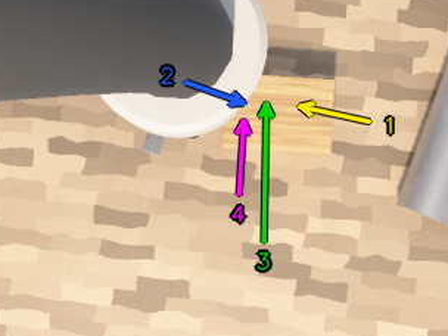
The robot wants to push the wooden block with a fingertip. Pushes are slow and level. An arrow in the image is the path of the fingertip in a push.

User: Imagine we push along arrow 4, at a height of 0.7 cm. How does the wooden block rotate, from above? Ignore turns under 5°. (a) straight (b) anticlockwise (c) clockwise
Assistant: c
